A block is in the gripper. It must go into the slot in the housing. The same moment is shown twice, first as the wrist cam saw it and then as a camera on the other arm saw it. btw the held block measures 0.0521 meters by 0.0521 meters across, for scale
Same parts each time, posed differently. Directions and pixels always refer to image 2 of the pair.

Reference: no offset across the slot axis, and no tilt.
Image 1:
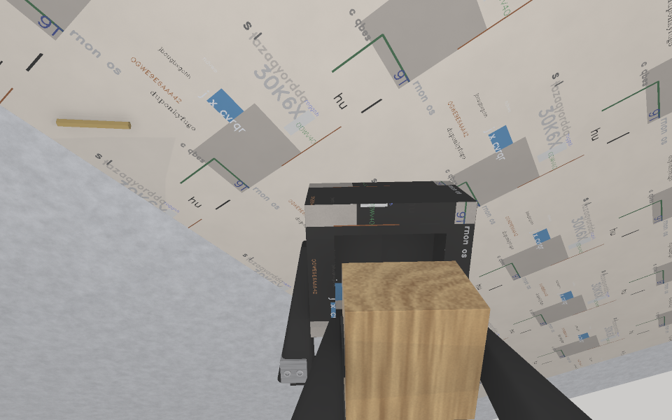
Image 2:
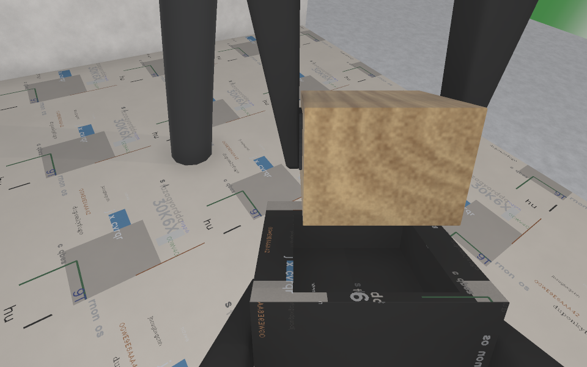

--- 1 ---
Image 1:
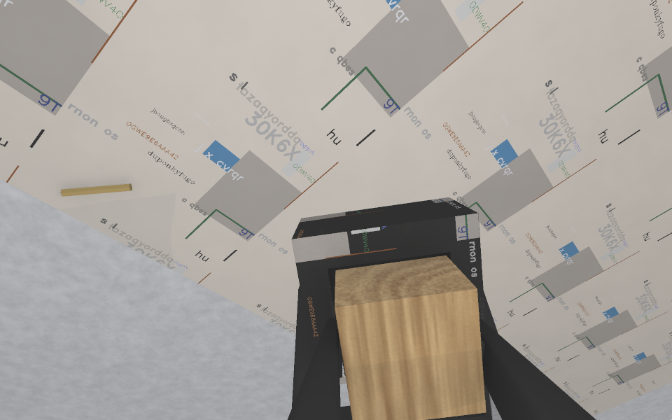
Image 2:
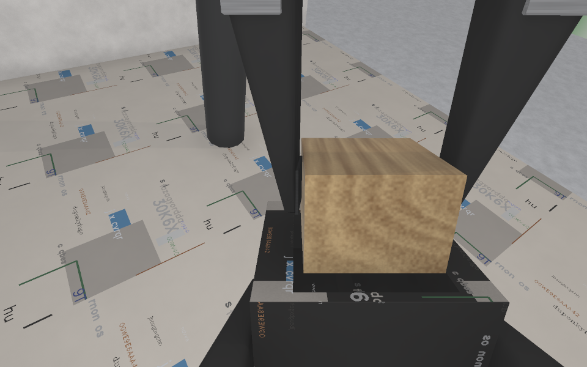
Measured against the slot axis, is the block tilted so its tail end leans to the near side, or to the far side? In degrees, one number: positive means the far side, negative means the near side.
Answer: 0
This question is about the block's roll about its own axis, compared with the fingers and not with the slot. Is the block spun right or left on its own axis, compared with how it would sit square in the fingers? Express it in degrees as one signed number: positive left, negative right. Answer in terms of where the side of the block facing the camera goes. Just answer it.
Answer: -7
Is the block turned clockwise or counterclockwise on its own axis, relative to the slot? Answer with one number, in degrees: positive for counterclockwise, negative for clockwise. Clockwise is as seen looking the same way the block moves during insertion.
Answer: 0
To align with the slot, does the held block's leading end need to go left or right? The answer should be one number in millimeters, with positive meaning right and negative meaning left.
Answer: 0.2
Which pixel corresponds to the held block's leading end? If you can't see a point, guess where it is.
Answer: [360, 236]
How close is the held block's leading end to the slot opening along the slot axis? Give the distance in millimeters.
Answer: 2.8 mm
